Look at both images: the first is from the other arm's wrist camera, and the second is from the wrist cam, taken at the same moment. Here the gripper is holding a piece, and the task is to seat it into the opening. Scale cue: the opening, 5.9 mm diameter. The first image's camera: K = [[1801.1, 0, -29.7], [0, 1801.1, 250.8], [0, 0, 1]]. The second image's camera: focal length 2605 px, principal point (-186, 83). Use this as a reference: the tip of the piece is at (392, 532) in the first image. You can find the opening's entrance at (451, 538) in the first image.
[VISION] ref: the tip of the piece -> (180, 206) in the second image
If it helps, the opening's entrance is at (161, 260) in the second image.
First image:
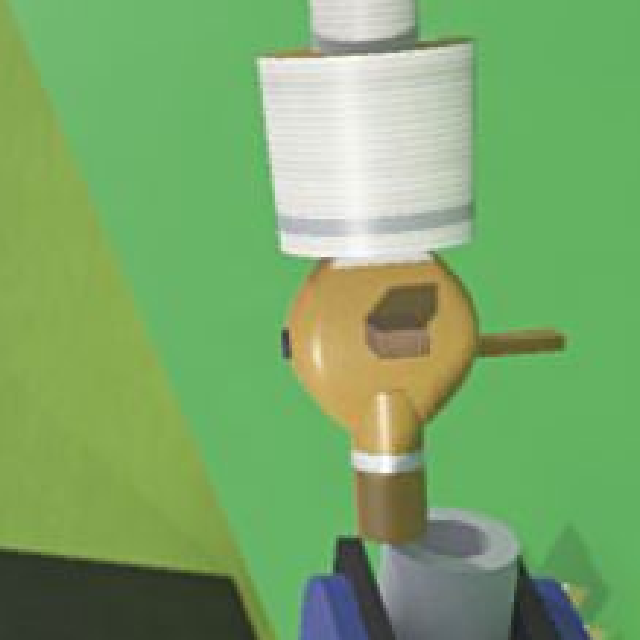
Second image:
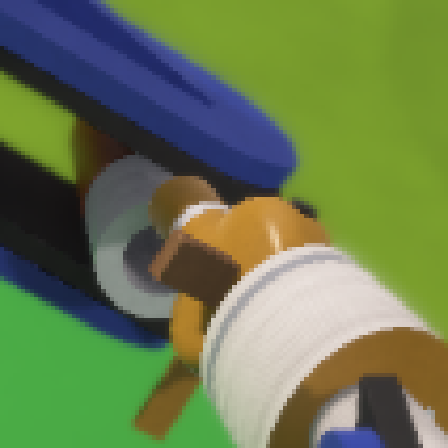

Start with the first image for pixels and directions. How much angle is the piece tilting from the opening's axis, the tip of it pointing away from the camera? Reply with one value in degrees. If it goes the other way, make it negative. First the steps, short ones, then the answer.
If it were straight, the piece would be seen about 63° from end-on
It's seen about 71° from end-on
Its tail end leans 71 - 63 = 8° further from the camera, so its tip points nearer to the camera
Answer: -8
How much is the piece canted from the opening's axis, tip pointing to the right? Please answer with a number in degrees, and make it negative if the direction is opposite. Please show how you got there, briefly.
Tip at (392, 532)
30 mm back along its center line: (370, 123)
If it were straight, that would be at (429, 135)
The difference has a component of 61.8 px to the left
At about 14.94 px/mm, that's 61.8 / 14.94 = 4.1 mm
Its tail end leans asin(4.1 / 30) = 8° that way, so its tip points to the right
Answer: +8
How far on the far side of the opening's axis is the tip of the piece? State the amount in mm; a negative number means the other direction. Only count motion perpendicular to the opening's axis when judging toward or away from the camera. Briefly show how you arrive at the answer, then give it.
The first image: tip at (392, 532), opening at (451, 538)
The second image: tip at (180, 206), opening at (161, 260)
Let g be the gap along the axis, d the offset away from the first image's camera, and s the offset to the right in the first image
s ≈ -4.2 mm
In the first image it looks -0.2 mm out along the axis: 0.89 g + 0.46 d + 0.01 s = -0.2
In the second image it looks -3.4 mm out along the axis: 0.44 g + 0.8 d + 0.42 s = -3.4
Solving: g = 1.2 mm, d = -2.7 mm
Answer: -2.7
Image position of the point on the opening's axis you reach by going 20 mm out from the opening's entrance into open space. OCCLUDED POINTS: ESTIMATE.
(477, 285)
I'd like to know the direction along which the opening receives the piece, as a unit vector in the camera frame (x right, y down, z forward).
[0.00, 0.94, 0.33]
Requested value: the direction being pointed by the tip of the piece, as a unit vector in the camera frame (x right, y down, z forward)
[0.09, 0.98, 0.17]
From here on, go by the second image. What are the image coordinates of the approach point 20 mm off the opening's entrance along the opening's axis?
(197, 385)
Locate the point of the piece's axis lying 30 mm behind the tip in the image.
(332, 393)
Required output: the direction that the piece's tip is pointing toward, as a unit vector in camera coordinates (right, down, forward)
[-0.19, -0.35, 0.92]
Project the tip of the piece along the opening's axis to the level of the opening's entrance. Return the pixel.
(178, 199)
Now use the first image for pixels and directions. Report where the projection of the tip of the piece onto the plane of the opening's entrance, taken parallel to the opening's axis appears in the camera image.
(391, 548)
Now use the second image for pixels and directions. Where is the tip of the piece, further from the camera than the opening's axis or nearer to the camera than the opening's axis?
nearer
